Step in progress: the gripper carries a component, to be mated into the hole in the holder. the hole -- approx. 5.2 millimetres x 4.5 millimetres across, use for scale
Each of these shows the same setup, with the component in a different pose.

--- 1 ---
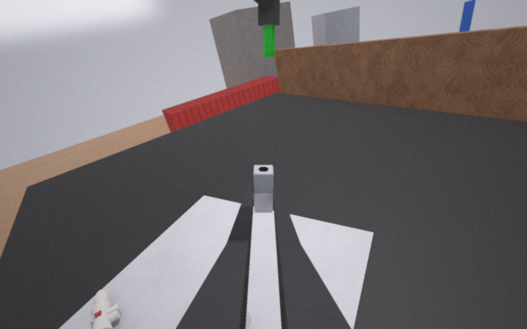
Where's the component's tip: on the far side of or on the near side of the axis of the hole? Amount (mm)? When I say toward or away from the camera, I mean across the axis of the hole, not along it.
2.2 mm to the near side
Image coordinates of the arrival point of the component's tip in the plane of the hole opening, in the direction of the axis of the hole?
[267, 171]

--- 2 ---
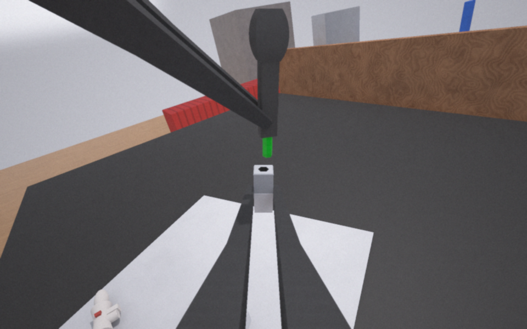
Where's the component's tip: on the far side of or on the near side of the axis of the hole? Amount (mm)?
3.5 mm to the near side
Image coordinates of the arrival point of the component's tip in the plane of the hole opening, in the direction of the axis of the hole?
[267, 172]
